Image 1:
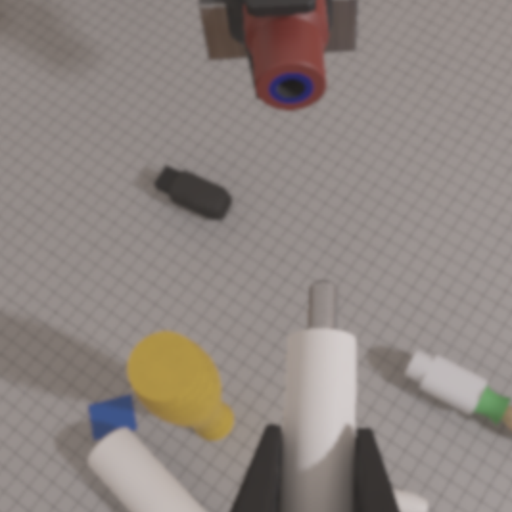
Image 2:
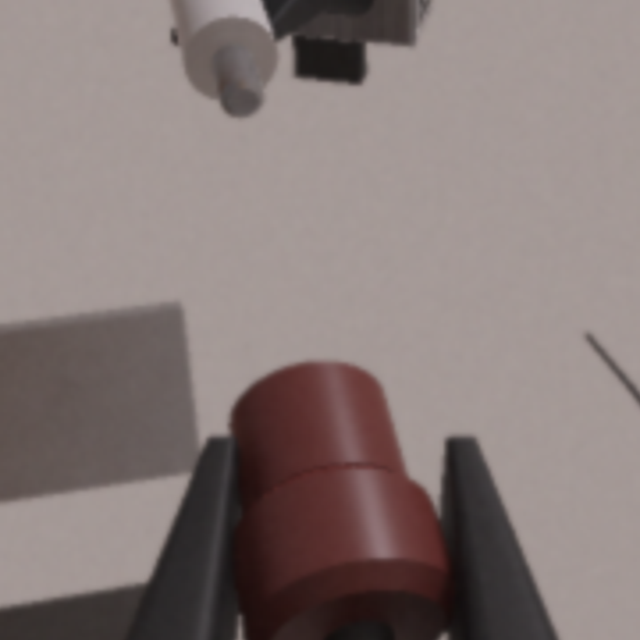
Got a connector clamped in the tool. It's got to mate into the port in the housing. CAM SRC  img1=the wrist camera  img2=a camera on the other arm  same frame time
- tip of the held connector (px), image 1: (324, 283)
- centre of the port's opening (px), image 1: (291, 88)
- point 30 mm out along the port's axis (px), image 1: (301, 211)
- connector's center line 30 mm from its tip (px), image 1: (318, 445)
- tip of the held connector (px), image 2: (243, 102)
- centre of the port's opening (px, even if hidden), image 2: (307, 411)
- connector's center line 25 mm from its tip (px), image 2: (217, 12)
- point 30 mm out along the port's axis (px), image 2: (262, 206)
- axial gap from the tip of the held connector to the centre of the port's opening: 46 mm
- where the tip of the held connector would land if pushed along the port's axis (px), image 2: (308, 390)
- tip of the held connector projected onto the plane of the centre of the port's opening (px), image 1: (305, 87)

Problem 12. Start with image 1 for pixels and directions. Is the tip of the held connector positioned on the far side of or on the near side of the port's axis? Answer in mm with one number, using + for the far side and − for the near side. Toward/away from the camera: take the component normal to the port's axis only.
0

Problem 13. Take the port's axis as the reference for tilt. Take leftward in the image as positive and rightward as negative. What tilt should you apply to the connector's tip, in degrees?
7°

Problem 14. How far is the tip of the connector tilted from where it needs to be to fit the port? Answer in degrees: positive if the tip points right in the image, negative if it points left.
+7°

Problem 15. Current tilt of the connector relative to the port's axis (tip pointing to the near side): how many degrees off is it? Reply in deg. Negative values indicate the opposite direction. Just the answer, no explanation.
1
